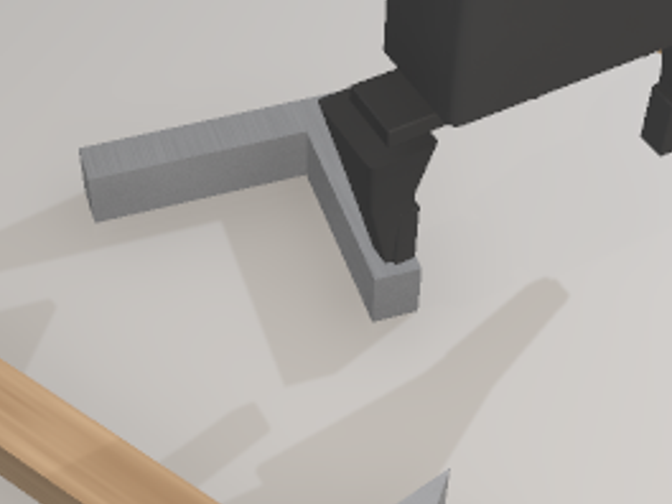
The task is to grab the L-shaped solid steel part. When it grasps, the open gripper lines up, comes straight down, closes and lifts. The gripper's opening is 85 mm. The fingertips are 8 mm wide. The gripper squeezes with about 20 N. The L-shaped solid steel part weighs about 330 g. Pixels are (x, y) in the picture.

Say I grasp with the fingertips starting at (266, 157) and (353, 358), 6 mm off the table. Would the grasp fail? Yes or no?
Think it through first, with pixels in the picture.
Way in: a finger hits the L-shaped solid steel part at (278, 123).
Answer: Yes
